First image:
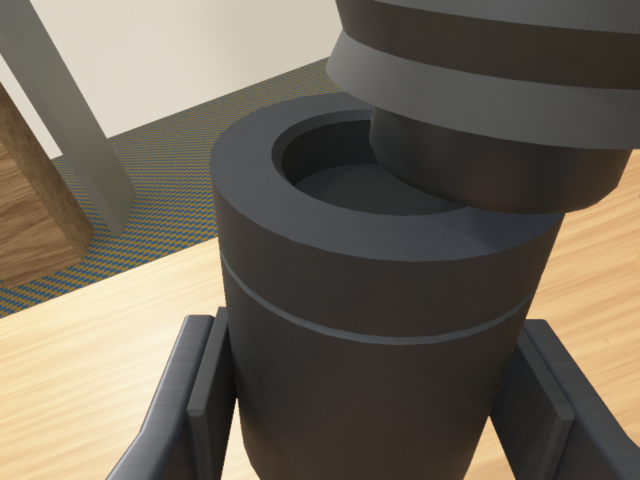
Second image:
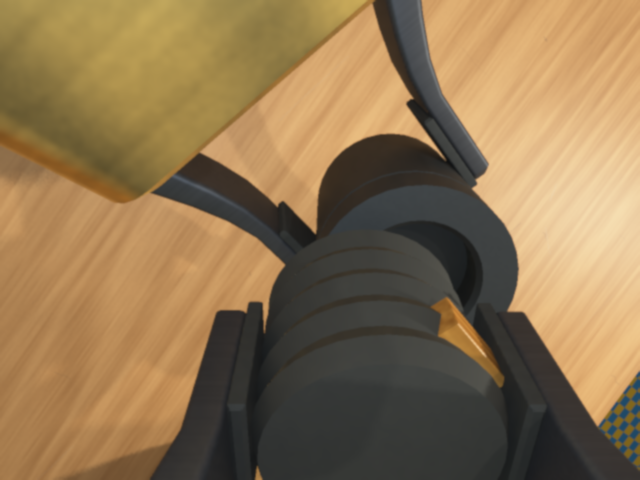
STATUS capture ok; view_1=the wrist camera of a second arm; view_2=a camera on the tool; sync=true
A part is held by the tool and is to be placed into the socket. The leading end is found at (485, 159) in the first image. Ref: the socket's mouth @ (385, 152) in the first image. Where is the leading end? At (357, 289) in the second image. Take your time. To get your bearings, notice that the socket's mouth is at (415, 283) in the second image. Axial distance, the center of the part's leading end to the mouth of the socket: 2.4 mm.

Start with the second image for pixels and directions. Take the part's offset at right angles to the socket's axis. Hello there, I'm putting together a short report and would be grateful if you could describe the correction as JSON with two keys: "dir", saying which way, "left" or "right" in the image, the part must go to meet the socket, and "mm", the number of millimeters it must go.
{"dir": "right", "mm": 8}

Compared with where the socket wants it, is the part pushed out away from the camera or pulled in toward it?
Pulled in

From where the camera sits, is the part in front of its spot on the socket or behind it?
in front

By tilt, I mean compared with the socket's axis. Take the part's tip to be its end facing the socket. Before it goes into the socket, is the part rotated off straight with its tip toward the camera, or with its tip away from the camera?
It's rotated with its tip toward the camera.
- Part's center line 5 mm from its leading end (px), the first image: (502, 92)
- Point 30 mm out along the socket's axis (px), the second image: (470, 434)
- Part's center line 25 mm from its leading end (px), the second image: (377, 426)
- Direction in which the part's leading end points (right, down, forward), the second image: [-0.01, -0.46, 0.89]
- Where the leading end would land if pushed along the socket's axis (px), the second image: (356, 281)
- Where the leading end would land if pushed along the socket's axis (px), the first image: (478, 187)
